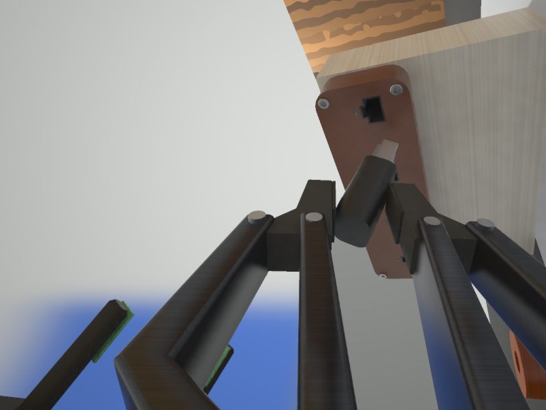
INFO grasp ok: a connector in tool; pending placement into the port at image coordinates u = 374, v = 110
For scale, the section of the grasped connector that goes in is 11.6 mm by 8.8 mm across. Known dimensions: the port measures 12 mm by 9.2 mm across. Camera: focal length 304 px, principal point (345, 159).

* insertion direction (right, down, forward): [0.16, -0.59, 0.79]
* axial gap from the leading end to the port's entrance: 15.1 mm
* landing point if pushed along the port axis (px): (390, 133)

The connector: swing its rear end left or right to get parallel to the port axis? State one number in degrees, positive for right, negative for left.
+14

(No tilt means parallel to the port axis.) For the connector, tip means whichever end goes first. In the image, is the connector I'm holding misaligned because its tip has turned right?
Yes

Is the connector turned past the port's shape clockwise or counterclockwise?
clockwise

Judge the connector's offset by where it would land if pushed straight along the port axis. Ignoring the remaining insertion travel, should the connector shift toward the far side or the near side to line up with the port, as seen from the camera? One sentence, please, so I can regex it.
It should shift toward the near side.

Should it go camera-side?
Yes.

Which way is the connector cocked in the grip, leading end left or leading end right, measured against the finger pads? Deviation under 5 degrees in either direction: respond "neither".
right

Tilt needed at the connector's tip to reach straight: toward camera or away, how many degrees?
Away, 5°

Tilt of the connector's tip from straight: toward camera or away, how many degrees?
Toward, 5°
